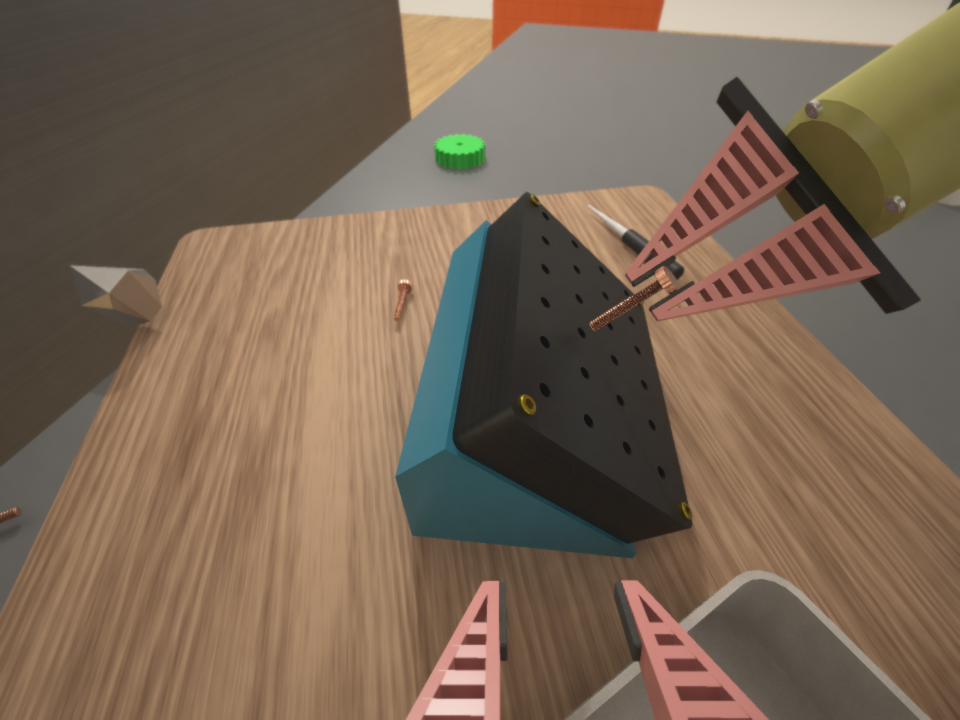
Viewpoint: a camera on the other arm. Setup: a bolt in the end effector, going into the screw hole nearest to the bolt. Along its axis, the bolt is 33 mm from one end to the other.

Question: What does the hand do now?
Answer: It's lined up and straight, so guide it straight in.
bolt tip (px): [592, 326]
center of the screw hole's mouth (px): [581, 332]
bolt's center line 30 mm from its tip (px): [663, 282]
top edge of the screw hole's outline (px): [578, 327]
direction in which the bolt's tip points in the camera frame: [-0.66, 0.46, 0.59]
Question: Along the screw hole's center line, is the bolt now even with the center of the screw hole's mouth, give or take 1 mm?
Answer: no
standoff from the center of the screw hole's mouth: 5.0 mm
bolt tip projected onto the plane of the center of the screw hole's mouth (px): [581, 333]
